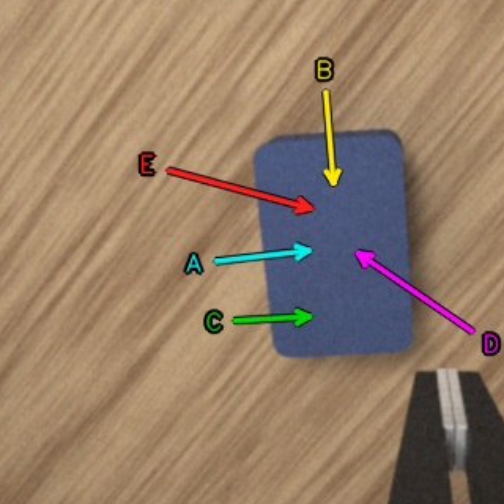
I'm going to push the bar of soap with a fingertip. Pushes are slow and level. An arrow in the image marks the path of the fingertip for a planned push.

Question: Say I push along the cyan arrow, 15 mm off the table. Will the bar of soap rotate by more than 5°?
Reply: No.

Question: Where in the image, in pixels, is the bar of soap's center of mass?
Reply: [338, 242]

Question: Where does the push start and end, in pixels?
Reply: From [216, 261] to [308, 250]
